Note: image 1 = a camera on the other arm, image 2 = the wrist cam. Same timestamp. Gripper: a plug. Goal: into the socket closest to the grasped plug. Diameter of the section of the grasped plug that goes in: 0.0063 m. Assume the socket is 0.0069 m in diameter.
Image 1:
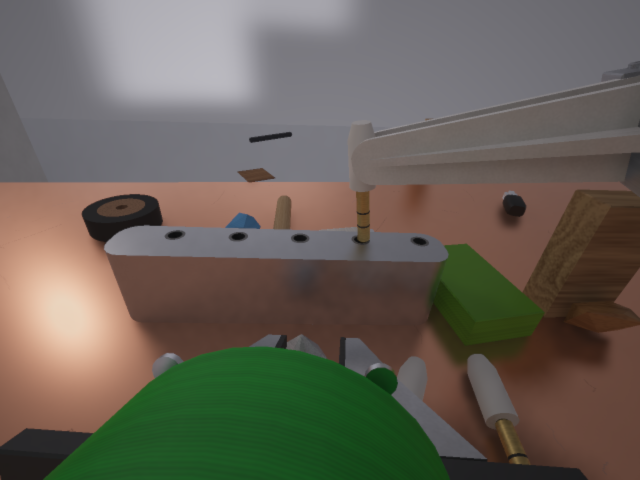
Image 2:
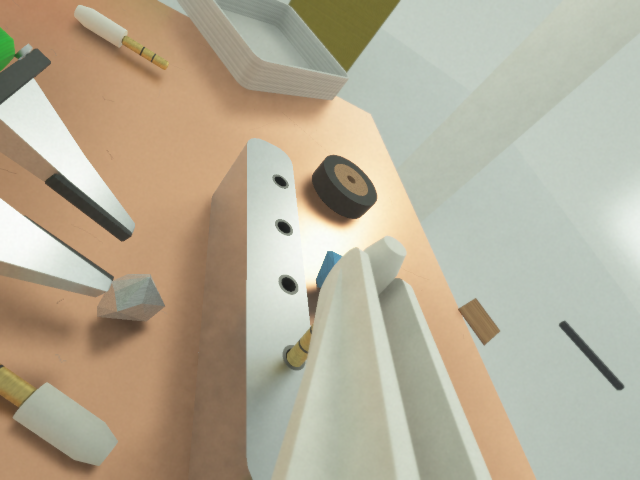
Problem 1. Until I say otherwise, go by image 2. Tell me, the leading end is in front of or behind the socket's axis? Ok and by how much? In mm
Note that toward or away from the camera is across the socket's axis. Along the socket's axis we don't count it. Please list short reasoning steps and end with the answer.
Image 2: leading end at [293, 360], socket at [294, 357]
Image 1: leading end at [363, 239], socket at [360, 239]
Let g be the gap along the axis, d the offset away from image 2's camera, and s the offset downward in image 2
s ≈ 0.7 mm
In image 2 it looks -0.9 mm out along the axis: 0.67 g + 0.75 d = -0.9
In image 1 it looks 1.6 mm across the axis (right is positive): -0.79 d + 0.61 s = 1.6
Solving: g = 0.3 mm, d = -1.5 mm
Answer: in front, 1.5 mm
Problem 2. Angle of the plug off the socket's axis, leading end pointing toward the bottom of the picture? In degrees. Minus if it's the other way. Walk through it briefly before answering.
Leading end at [293, 360]
50 mm back along its center line: [377, 265]
If it were straight, that would be at [387, 286]
The difference has a component of 22.1 px toward the top of the picture
At about 3.5 px/mm, that's 22.1 / 3.5 = 6.3 mm
Its back end leans asin(6.3 / 50) = 7° that way, so its leading end points toward the bottom of the picture
Answer: 7
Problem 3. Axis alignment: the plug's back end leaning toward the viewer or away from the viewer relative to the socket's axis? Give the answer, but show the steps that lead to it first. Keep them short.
If it were straight, the plug would be seen about 41° from end-on
It's seen about 46° from end-on
Its back end leans 46 - 41 = 5° away from the viewer, so its leading end points toward the viewer
Answer: away
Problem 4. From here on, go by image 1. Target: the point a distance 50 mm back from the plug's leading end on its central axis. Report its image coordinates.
[361, 143]
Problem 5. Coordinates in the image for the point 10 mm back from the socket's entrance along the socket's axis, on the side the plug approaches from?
[362, 223]
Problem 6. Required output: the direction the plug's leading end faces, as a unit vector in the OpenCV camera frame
[0.09, 0.83, 0.55]
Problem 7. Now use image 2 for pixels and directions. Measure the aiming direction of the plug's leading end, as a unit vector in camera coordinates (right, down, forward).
[-0.53, 0.70, 0.48]
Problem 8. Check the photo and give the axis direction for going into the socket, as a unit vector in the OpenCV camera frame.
[-0.57, 0.59, 0.57]
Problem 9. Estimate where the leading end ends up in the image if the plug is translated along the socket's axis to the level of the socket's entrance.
[292, 361]
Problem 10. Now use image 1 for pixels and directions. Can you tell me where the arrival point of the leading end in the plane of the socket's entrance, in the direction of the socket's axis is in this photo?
[363, 240]
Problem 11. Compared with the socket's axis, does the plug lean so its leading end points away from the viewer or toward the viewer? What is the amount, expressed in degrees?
away, 3°
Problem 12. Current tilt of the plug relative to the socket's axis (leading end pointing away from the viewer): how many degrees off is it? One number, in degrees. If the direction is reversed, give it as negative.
3
